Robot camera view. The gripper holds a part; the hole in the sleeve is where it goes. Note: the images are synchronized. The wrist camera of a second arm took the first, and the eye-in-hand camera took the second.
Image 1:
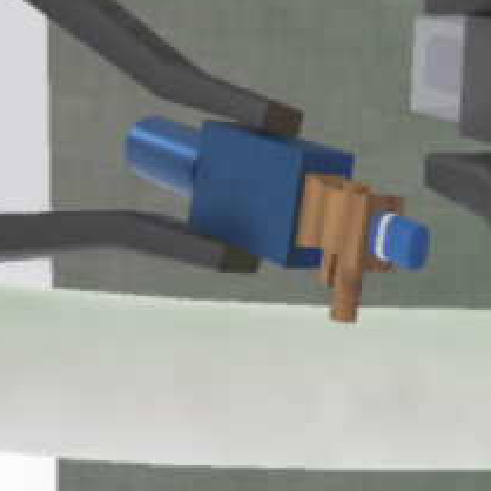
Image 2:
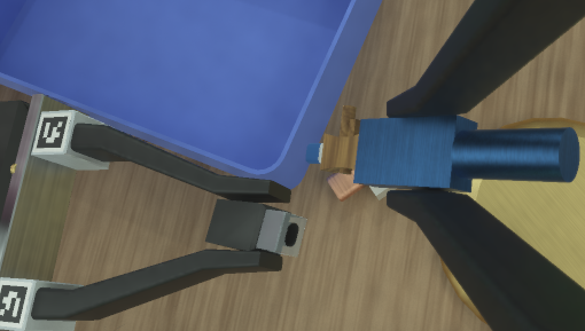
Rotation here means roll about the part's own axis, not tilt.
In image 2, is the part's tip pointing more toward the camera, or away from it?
away
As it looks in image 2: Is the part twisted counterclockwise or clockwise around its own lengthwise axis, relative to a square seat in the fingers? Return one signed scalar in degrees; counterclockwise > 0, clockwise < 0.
-10
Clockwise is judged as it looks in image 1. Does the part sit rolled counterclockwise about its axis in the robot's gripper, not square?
yes
